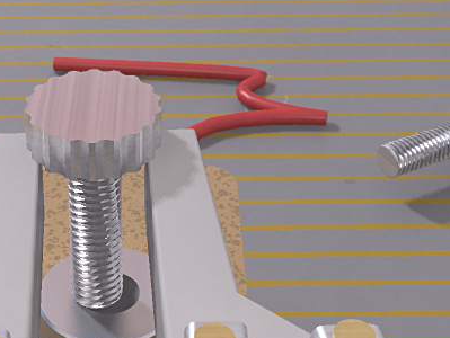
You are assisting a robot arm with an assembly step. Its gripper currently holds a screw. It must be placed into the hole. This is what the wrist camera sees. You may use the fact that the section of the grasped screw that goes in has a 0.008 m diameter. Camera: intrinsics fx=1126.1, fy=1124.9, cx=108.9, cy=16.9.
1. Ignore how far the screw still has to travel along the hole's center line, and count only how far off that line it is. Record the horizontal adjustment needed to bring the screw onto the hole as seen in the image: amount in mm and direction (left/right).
2 mm right
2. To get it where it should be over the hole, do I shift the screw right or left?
right
